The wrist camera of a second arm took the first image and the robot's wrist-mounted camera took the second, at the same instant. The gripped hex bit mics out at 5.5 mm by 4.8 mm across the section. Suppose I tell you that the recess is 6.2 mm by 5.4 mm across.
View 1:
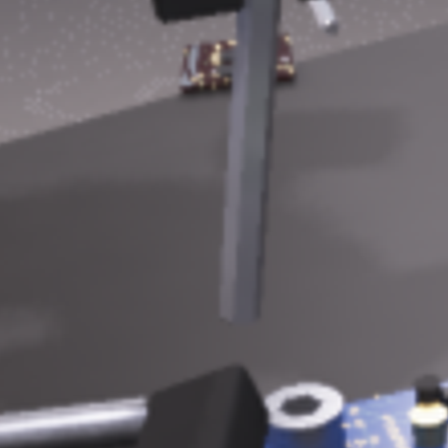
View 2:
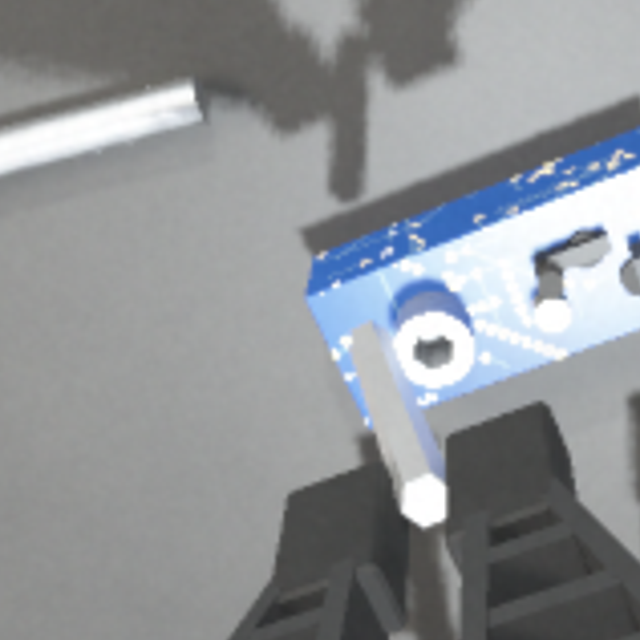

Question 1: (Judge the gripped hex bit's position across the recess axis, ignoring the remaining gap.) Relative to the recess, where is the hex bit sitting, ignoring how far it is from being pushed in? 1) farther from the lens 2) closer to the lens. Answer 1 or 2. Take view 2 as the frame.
2
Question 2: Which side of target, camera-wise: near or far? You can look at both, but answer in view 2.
Near.
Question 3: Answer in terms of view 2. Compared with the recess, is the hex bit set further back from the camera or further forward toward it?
Further forward
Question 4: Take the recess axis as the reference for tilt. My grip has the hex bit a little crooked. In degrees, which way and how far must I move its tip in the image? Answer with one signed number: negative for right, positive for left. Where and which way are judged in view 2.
-8.5°
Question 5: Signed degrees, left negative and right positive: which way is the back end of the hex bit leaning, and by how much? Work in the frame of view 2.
+8.5°
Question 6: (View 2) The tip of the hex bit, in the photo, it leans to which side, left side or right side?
left
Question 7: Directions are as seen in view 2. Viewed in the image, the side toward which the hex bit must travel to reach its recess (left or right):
Right
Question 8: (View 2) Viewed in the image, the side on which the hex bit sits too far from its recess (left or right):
Left
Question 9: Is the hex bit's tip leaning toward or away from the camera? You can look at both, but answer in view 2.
It's leaning away from the camera.
